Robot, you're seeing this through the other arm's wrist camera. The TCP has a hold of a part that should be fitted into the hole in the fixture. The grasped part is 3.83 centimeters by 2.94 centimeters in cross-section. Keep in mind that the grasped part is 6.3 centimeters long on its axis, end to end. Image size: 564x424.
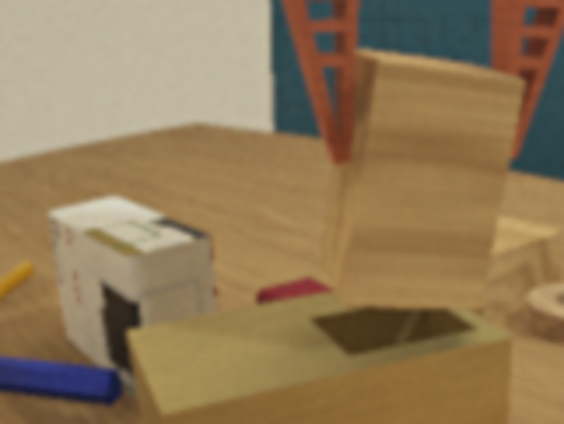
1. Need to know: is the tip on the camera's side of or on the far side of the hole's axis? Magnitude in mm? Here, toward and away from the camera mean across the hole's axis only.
Unclear from this view: somewhere between 5.0 mm to the camera's side and 7.0 mm to the far side. I'd look again from closer, or from another side.
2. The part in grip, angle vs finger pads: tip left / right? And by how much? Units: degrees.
left, 7°
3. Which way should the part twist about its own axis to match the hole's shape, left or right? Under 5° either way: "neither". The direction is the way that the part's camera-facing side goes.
right
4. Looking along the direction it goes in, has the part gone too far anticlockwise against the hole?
No
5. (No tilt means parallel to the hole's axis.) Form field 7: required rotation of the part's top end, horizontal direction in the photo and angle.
Left, 9°
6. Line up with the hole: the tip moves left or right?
left
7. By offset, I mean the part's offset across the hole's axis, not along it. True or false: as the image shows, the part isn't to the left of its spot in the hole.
True
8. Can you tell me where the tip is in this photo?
(398, 288)
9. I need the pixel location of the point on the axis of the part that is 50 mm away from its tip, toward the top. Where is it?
(426, 110)
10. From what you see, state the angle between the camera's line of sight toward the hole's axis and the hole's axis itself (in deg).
68°
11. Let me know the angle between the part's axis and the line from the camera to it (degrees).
71°
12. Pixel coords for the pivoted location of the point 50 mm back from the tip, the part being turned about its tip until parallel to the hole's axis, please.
(397, 108)
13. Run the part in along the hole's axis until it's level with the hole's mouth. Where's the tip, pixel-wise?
(398, 325)
